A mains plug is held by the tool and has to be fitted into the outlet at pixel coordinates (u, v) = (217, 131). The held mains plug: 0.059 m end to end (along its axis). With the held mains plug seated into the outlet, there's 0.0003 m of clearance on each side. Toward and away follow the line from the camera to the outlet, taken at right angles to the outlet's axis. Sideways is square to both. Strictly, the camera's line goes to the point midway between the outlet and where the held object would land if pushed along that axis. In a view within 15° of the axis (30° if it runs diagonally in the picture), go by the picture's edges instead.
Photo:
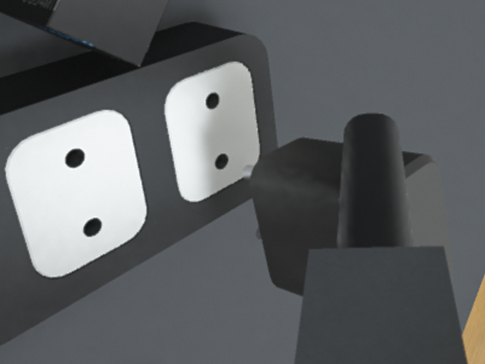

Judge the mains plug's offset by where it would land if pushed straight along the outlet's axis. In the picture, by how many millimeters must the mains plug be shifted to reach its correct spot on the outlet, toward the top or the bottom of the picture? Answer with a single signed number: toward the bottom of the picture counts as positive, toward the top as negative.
-14.0 mm
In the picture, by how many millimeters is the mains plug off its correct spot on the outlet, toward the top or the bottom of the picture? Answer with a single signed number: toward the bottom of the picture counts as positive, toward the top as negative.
+14.0 mm
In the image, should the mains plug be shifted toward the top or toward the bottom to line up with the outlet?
Toward the top
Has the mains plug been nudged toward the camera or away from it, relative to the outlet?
Away from it
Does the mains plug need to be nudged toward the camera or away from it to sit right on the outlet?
Toward it
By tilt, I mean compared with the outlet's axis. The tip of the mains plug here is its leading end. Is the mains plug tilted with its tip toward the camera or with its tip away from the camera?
It's tilted 6° with its tip away from the camera.
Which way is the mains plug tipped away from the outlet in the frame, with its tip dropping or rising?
dropping
